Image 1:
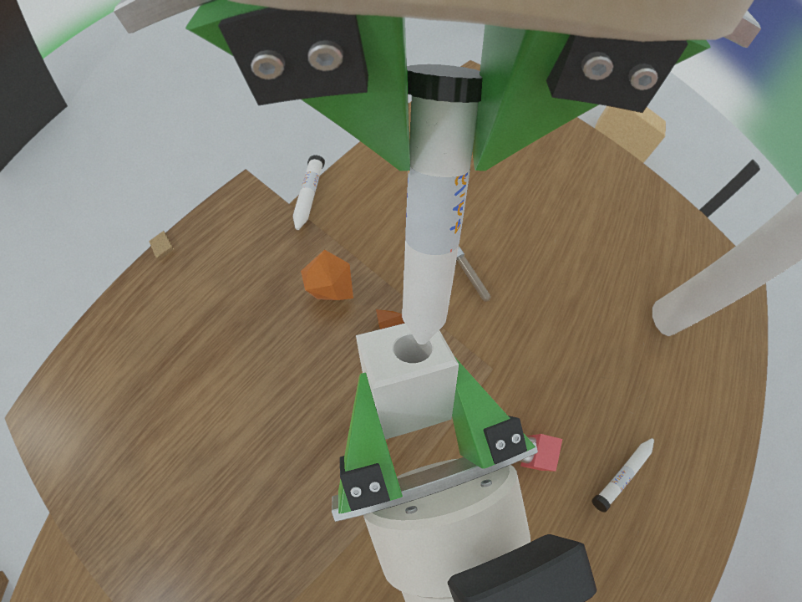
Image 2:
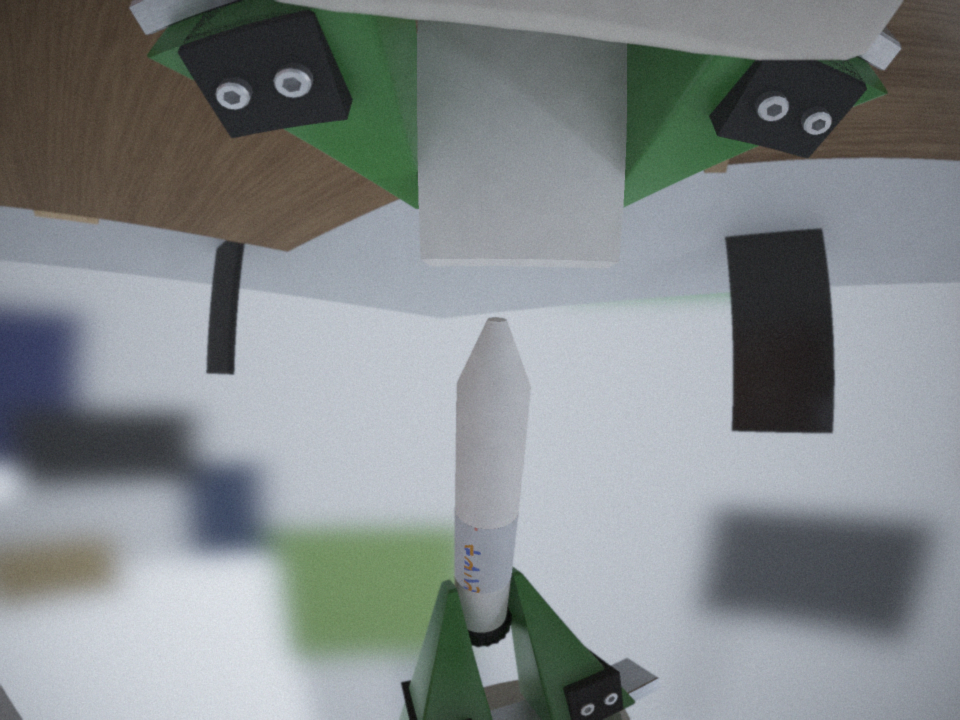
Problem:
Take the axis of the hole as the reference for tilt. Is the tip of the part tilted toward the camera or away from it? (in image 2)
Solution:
away
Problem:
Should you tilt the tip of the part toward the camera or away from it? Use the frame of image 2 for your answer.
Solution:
toward
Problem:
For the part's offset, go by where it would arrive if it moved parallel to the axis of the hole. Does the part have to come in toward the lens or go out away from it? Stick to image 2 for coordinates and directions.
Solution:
out
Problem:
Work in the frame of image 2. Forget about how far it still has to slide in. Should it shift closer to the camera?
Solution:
No
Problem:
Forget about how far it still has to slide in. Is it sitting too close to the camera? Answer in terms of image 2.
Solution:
Yes
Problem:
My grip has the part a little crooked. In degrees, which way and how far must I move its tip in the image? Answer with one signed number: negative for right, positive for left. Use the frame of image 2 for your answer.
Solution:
2°
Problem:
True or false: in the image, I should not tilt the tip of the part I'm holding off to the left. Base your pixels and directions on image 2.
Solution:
False
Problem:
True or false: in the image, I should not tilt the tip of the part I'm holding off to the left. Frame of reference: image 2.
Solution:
False
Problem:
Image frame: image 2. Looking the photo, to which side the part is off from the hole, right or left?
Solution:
Left
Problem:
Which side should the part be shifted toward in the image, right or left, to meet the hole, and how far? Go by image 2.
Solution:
Right, 0.6 mm
